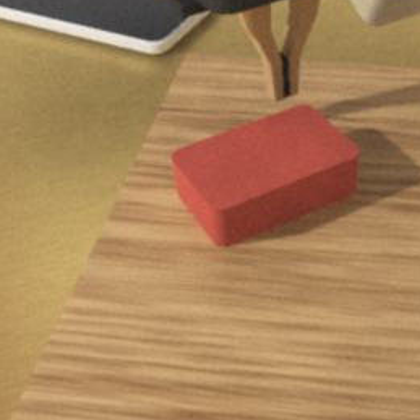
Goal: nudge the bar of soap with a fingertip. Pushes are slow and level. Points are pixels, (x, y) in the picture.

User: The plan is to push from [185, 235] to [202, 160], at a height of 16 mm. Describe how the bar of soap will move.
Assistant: It slides, and turns clockwise by about 20° (seen from above).
